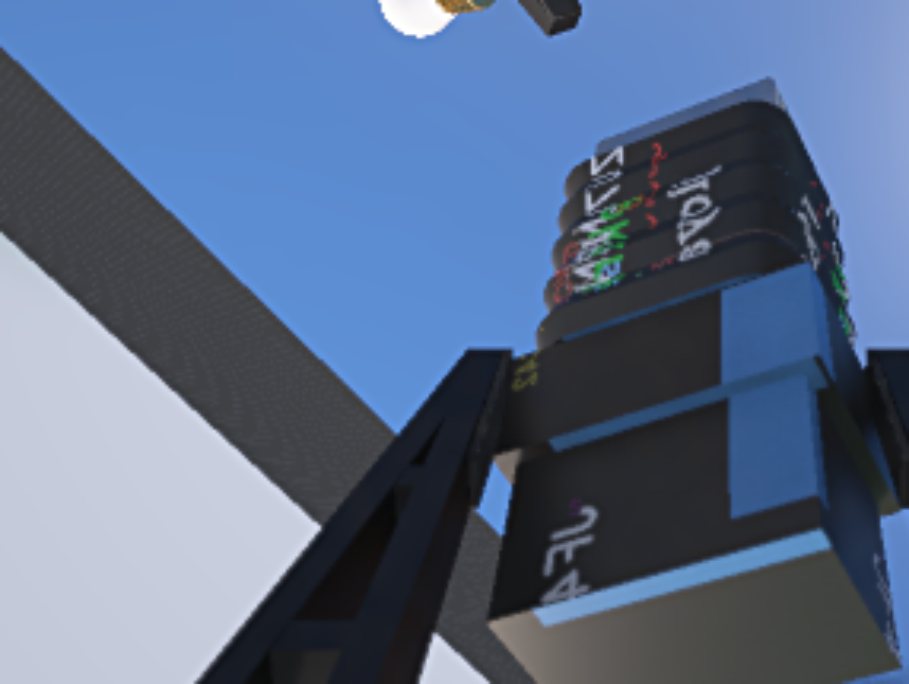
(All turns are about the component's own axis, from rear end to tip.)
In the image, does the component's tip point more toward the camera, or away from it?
away

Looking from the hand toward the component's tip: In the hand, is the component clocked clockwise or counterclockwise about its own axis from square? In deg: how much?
counterclockwise, 24°

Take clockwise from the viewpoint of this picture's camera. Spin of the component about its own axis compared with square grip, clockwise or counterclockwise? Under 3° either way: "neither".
counterclockwise

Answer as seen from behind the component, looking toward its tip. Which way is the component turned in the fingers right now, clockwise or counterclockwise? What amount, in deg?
counterclockwise, 24°
